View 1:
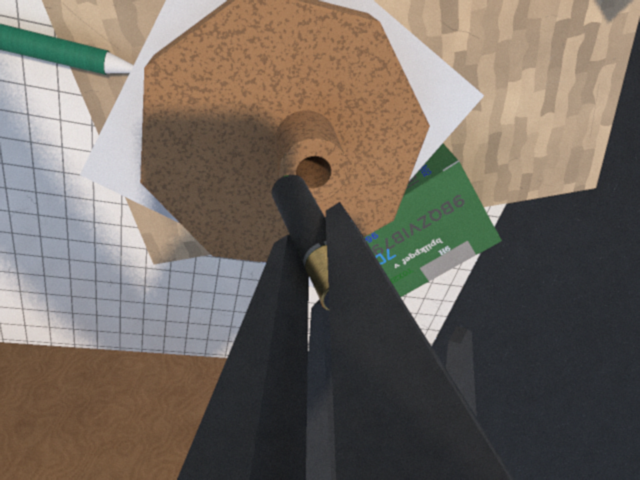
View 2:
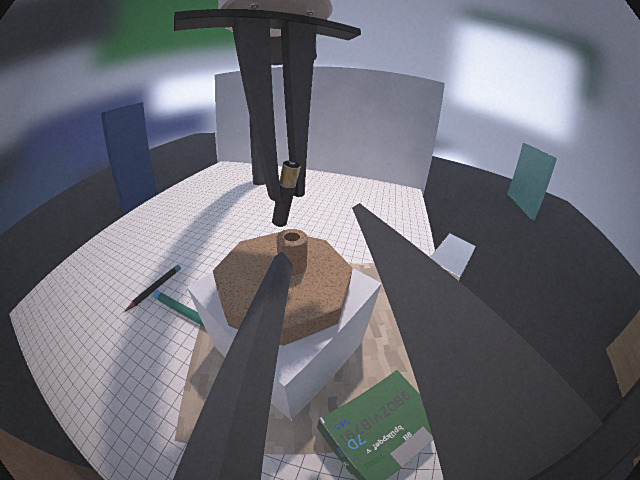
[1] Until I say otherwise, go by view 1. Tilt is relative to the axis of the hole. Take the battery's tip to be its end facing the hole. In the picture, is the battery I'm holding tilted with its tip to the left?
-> Yes
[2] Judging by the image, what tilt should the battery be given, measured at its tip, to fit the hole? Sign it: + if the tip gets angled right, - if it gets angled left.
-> 11°
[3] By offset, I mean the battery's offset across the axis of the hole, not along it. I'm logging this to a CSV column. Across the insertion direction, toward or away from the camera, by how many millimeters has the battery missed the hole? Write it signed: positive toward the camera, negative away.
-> 1.7
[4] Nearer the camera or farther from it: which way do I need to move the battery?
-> Farther from it.
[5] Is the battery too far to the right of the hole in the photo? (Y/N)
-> N
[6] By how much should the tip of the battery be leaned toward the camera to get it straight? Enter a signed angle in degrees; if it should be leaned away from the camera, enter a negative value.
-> -9°
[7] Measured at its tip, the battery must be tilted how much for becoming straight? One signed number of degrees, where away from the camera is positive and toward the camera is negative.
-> +9°
